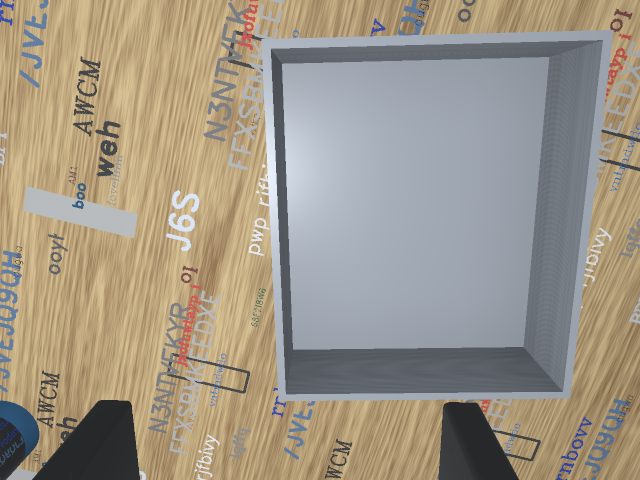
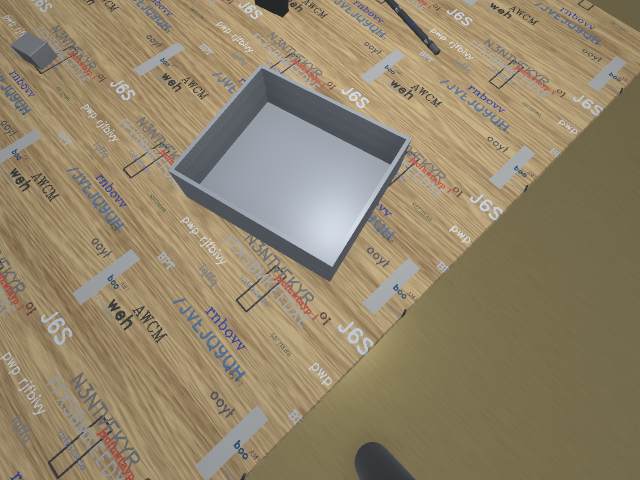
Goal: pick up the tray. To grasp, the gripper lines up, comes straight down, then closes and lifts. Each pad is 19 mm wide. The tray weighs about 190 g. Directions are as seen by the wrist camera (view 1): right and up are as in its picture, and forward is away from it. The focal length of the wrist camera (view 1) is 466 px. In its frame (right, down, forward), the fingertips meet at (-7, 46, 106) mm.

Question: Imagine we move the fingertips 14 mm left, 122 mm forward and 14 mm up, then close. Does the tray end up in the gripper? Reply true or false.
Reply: false

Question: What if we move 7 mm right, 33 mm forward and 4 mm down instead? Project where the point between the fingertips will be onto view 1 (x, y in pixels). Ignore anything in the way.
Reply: (318, 409)

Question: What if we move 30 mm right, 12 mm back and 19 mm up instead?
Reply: (431, 376)

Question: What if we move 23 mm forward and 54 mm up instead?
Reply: (293, 212)
